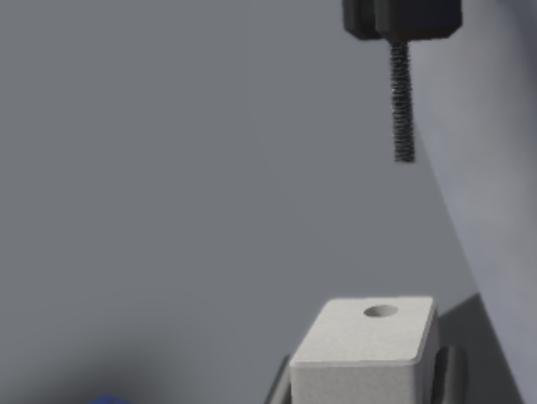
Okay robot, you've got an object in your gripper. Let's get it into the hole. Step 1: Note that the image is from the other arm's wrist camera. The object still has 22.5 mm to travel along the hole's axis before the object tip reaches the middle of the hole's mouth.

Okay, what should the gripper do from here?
Shift the object 5 mm left and 7 mm to the near side. Then push it straight in.
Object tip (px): [404, 162]
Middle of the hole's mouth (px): [381, 311]
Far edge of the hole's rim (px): [381, 305]
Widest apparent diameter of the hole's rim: 35 px
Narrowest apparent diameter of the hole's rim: 12 px
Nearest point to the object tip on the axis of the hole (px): [373, 173]
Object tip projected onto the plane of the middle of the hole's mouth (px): [411, 293]
